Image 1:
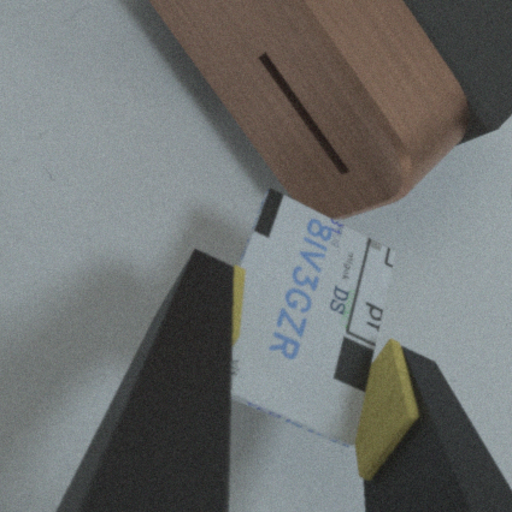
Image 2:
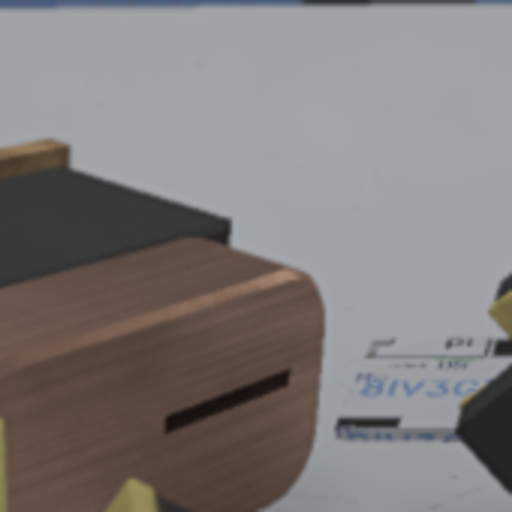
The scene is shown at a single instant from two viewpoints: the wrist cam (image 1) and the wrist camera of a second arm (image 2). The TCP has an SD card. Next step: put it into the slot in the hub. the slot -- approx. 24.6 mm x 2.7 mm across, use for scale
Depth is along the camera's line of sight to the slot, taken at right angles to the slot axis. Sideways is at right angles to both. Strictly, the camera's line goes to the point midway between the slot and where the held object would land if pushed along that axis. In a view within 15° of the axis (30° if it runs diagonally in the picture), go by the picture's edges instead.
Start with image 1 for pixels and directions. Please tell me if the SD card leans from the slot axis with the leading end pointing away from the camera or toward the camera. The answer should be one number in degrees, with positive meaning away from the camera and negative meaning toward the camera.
6
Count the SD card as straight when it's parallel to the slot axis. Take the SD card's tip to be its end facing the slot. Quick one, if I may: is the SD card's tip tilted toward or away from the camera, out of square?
Away
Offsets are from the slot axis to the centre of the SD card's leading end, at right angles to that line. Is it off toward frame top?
No
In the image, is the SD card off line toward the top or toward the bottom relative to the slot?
Toward the bottom
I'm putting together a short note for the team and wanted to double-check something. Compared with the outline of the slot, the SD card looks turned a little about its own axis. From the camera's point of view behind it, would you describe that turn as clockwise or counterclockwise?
Counterclockwise
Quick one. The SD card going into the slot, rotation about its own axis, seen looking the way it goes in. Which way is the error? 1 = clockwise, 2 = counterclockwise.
2
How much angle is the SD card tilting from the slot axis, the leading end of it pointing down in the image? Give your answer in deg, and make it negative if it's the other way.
-25
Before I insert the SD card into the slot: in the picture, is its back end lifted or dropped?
Dropped
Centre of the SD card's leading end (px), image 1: [331, 222]
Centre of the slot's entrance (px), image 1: [304, 114]
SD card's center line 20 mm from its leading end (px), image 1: [299, 334]
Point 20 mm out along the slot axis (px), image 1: [219, 179]
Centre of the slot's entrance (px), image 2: [229, 400]
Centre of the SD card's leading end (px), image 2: [355, 387]
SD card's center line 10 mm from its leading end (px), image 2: [427, 387]
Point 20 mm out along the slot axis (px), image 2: [350, 448]
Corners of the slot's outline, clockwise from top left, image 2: [165, 416], [290, 367], [289, 385], [164, 435]
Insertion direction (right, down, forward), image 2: [-0.69, -0.17, 0.71]
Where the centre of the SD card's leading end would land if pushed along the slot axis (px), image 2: [310, 371]
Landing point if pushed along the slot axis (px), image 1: [359, 195]
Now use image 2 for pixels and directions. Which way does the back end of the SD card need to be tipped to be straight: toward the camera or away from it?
The back end needs to be tipped toward the camera.
